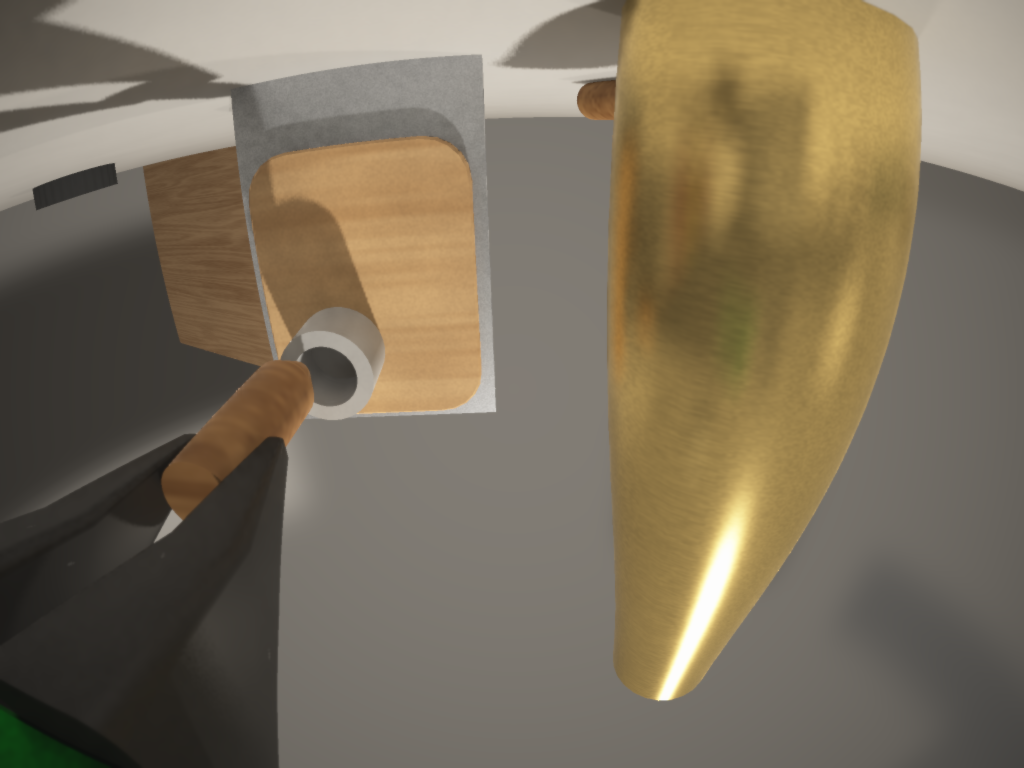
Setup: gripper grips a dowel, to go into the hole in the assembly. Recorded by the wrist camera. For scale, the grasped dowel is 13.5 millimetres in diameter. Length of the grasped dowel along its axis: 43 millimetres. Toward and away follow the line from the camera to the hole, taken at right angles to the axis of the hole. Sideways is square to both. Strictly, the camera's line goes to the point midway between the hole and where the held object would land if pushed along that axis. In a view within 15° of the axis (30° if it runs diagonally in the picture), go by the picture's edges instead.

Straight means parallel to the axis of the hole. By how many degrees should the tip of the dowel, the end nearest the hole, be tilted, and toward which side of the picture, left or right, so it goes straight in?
3.4° to the left
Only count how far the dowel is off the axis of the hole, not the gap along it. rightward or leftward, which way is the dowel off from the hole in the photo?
leftward
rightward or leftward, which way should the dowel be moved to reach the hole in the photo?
rightward
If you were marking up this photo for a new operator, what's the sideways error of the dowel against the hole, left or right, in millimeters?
Left, 5 mm
